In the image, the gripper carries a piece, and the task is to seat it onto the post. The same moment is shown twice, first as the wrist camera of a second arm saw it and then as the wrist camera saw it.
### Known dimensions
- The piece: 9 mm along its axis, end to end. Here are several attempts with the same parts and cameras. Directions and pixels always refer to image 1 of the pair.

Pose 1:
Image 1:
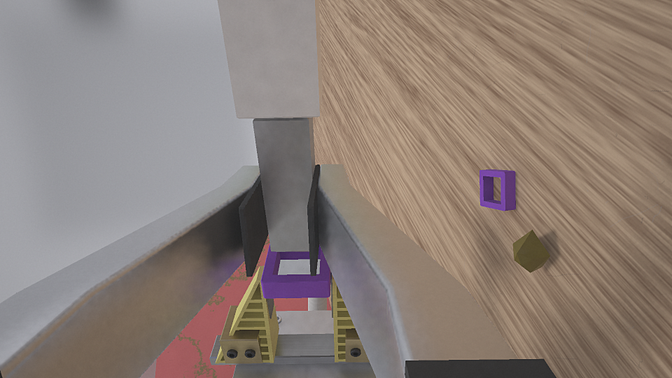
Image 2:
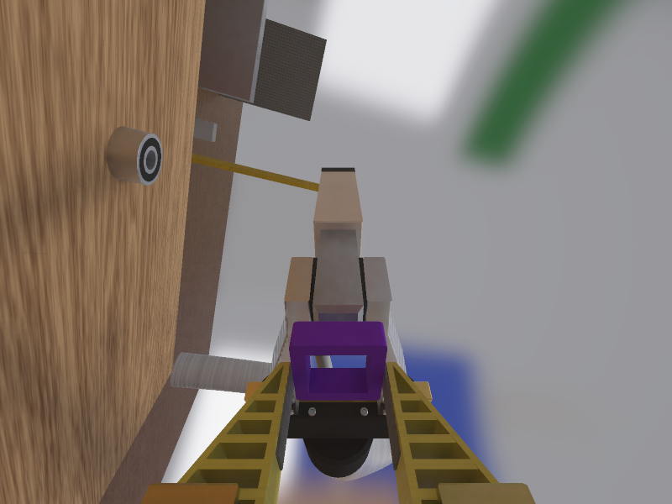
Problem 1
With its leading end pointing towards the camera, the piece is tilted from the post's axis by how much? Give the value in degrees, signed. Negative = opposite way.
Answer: 0
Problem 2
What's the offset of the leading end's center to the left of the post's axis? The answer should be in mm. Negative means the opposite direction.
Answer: 0.0
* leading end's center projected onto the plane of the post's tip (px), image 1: [296, 240]
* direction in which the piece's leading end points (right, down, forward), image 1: [-0.02, -0.86, -0.51]
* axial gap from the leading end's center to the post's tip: 9.3 mm

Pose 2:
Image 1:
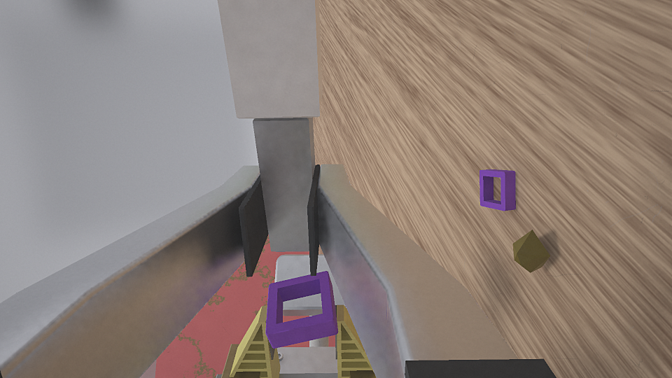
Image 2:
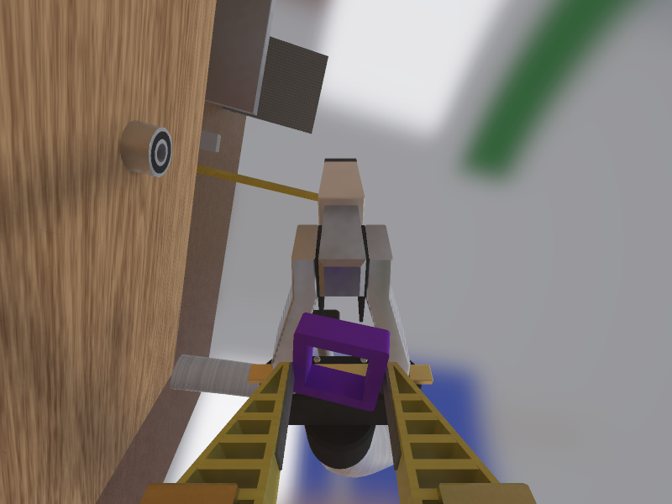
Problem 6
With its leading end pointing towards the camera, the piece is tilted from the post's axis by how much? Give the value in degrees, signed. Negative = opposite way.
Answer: 0
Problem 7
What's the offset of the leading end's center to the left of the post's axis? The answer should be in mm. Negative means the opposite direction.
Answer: 1.3
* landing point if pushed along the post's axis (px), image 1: [294, 259]
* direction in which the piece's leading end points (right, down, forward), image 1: [-0.20, -0.82, -0.53]
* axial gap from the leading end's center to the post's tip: 21.9 mm

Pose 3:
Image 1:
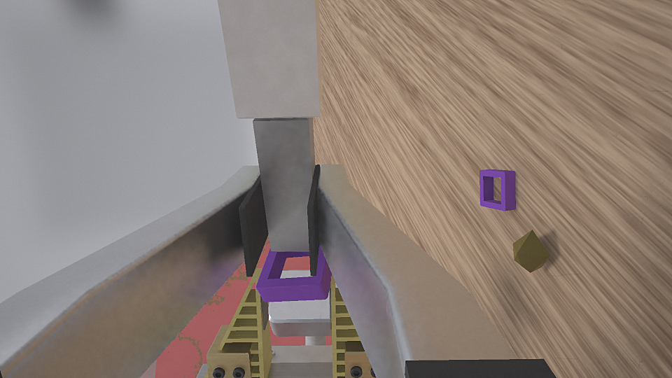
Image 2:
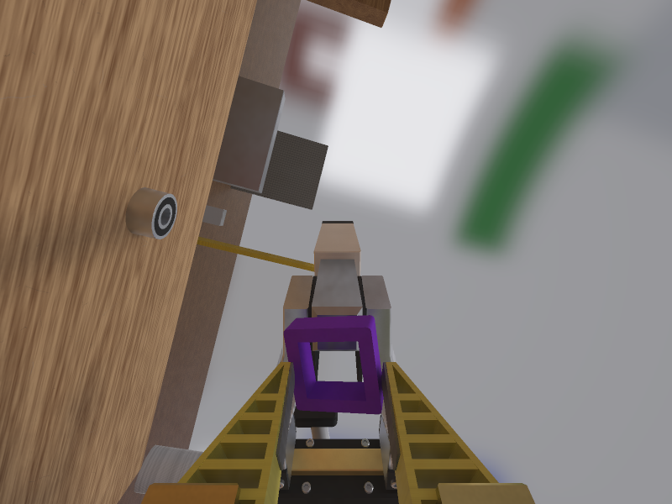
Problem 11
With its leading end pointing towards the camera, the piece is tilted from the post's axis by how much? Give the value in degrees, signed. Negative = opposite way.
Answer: 3
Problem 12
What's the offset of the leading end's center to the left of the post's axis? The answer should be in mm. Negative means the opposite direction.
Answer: 1.2
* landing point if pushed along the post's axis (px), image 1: [293, 248]
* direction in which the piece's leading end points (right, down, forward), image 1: [-0.26, -0.78, -0.57]
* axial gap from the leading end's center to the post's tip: 5.5 mm

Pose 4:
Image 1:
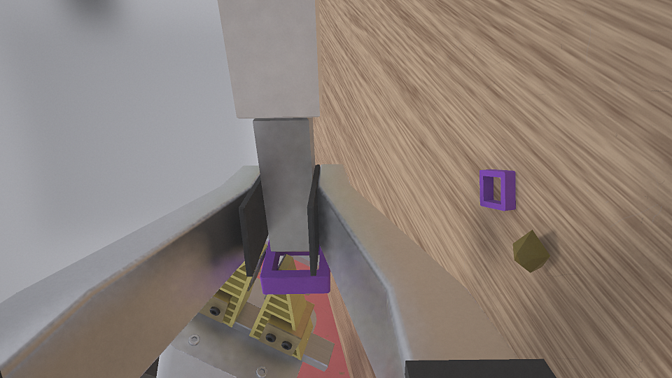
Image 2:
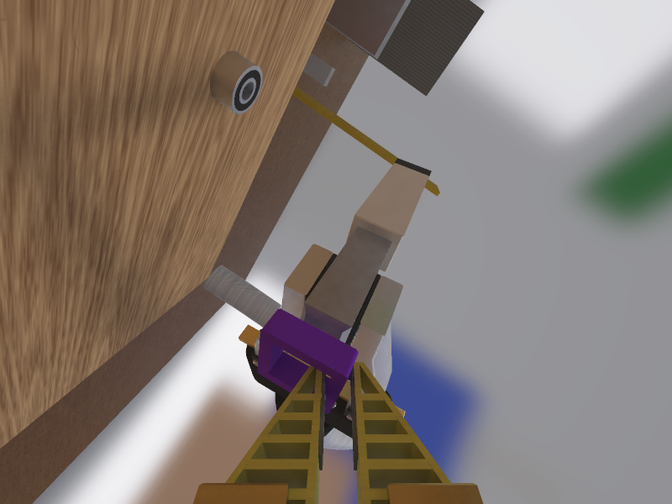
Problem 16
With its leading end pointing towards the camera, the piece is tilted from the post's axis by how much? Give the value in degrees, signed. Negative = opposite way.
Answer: 0
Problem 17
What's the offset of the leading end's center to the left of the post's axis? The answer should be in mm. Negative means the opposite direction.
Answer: 0.1
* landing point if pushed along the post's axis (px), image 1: [296, 241]
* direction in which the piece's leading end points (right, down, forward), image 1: [-0.03, -0.86, -0.51]
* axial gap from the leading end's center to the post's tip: 6.9 mm

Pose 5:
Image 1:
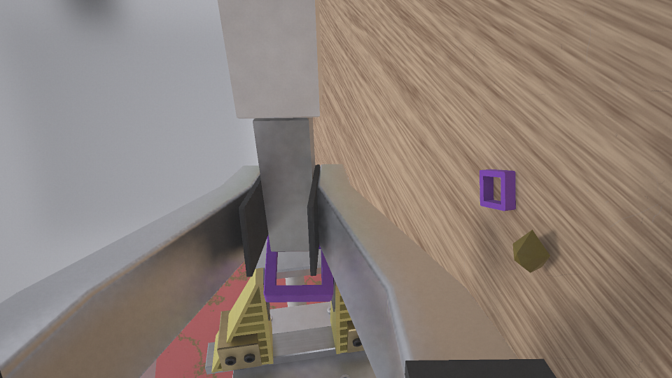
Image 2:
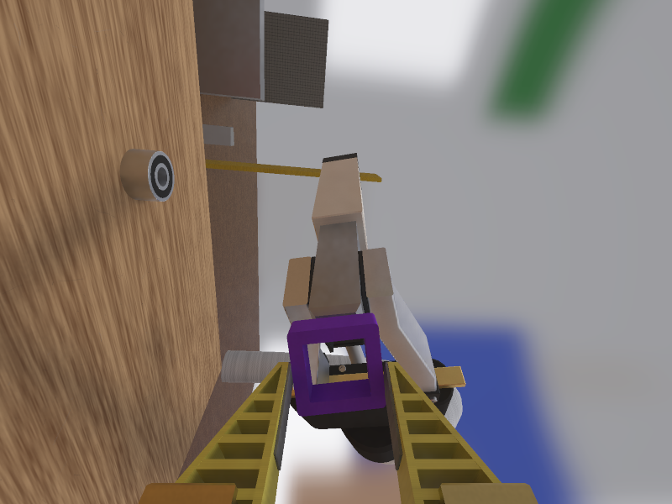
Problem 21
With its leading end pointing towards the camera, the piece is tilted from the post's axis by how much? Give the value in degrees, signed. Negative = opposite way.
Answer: 28
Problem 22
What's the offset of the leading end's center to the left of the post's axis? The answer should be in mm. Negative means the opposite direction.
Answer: -0.4
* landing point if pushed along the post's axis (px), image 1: [298, 248]
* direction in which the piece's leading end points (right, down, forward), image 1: [0.08, -0.53, -0.84]
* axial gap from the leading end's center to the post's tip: 7.0 mm

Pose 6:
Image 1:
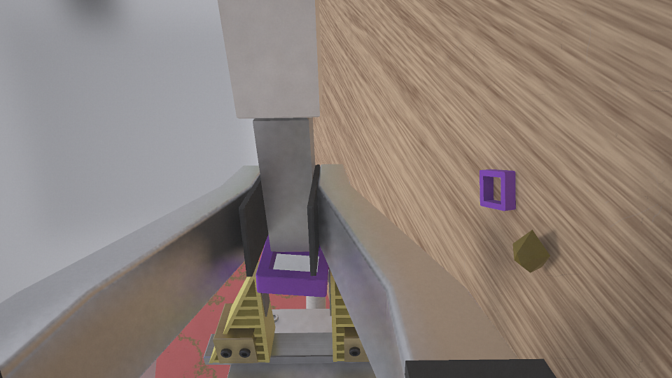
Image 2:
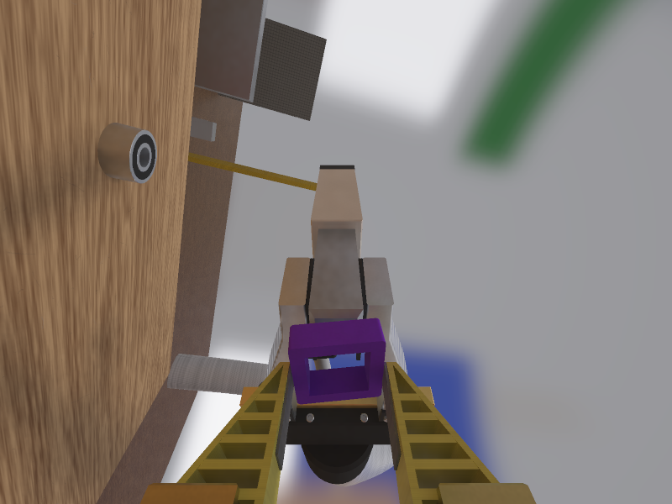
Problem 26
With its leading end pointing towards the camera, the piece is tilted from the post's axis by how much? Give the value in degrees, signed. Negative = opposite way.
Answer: 1
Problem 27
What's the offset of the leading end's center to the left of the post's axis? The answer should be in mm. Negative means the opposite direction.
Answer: 0.7
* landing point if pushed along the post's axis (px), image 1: [295, 246]
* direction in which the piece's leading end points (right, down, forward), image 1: [0.06, -0.85, -0.52]
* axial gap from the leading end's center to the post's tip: 3.8 mm
